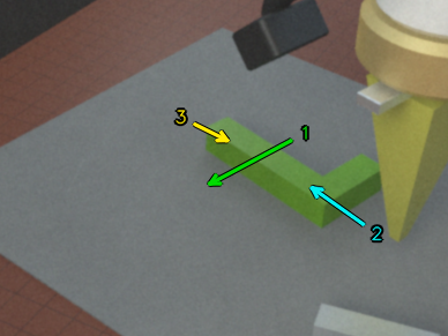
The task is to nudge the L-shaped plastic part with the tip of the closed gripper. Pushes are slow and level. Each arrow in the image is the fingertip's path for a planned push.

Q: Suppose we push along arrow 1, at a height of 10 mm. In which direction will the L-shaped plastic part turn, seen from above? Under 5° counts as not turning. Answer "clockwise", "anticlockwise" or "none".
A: anticlockwise
